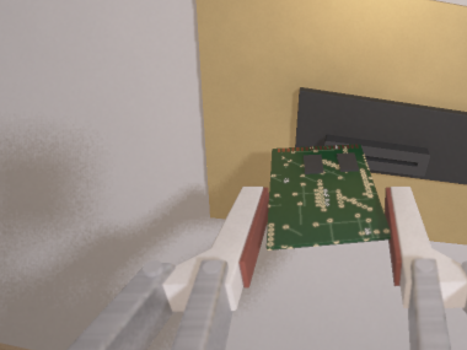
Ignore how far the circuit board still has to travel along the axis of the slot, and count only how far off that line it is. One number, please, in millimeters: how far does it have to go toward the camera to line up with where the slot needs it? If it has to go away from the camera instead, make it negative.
-8 mm

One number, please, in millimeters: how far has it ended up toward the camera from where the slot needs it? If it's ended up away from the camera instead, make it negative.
+8 mm

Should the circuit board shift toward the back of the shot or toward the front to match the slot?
Toward the back

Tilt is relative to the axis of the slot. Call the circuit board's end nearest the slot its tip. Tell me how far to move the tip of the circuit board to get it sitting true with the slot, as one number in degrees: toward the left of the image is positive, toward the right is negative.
-7°

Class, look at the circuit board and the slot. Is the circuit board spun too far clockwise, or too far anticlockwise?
anticlockwise

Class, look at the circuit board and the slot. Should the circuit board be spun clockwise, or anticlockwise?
clockwise

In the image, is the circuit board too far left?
Yes

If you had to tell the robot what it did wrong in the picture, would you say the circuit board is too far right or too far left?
I'd say it's too far left.
